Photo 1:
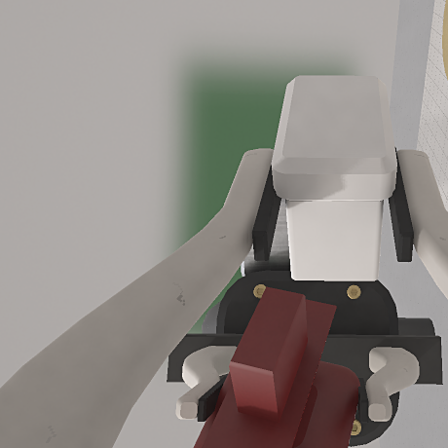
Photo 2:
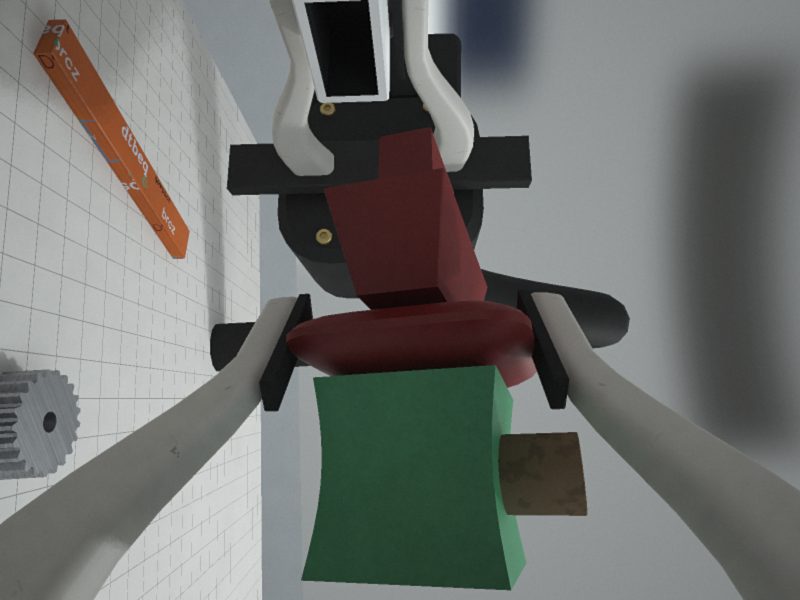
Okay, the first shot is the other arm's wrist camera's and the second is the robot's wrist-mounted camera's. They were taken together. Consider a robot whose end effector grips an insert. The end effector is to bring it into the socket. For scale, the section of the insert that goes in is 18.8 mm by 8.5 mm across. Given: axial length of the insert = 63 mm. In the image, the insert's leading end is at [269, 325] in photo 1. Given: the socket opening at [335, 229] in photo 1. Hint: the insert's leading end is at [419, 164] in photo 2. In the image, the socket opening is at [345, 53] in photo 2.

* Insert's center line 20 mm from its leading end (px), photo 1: [276, 384]
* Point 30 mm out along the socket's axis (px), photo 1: [336, 330]
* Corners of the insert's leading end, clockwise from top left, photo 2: [381, 136], [430, 127], [452, 187], [410, 194]
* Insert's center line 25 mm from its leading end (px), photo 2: [421, 297]
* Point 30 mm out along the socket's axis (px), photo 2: [337, 197]
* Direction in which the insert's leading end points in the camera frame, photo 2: [0.00, -0.93, 0.36]
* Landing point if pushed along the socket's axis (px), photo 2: [417, 79]
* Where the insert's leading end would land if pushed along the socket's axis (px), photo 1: [260, 256]

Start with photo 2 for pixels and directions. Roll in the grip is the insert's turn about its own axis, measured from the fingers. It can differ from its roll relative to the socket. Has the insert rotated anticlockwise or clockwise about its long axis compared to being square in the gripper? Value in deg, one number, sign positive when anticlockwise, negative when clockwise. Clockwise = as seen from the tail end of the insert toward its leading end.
14

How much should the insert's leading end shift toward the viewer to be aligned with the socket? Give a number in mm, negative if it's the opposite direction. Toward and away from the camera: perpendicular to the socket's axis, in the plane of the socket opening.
5

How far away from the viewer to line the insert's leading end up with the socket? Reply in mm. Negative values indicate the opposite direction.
-5

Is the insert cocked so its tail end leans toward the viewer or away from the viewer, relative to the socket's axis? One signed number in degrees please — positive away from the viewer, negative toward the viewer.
1

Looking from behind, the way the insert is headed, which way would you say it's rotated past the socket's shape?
Counterclockwise.

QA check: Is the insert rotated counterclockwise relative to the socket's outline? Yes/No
Yes
